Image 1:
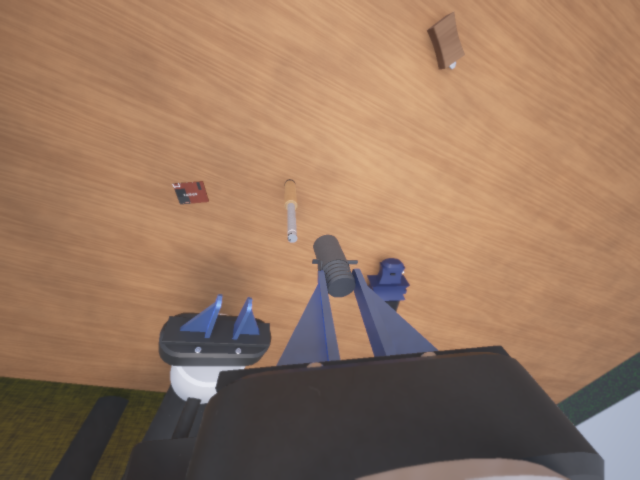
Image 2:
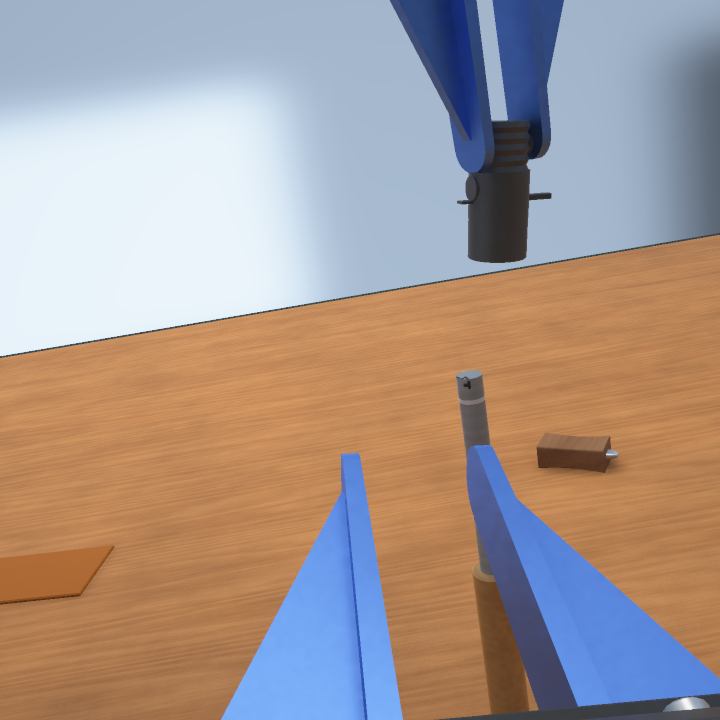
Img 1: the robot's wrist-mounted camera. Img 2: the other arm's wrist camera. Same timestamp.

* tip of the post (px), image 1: (292, 238)
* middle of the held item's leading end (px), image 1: (325, 245)
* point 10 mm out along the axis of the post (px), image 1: (292, 245)
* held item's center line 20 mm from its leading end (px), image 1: (333, 266)
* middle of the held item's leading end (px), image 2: (496, 257)
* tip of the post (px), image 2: (468, 374)
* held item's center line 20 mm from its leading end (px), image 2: (498, 183)
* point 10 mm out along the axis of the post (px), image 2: (464, 338)
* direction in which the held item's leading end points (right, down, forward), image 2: [0.03, 0.94, 0.33]
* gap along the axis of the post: 27 mm
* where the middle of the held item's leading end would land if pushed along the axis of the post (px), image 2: (506, 348)
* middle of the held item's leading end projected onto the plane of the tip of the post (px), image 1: (320, 225)

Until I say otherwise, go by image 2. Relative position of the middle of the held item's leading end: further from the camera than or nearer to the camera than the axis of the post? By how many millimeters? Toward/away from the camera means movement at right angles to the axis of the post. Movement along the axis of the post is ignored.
20 mm further

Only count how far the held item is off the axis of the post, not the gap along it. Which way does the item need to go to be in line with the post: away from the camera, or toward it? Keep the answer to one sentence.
It needs to go toward the camera.

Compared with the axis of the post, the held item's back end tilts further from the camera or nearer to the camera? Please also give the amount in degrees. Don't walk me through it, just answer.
1.4 deg nearer

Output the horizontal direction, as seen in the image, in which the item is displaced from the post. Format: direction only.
right

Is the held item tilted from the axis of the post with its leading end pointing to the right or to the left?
left

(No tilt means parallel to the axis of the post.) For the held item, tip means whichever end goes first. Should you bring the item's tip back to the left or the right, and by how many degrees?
The right, 7.3°
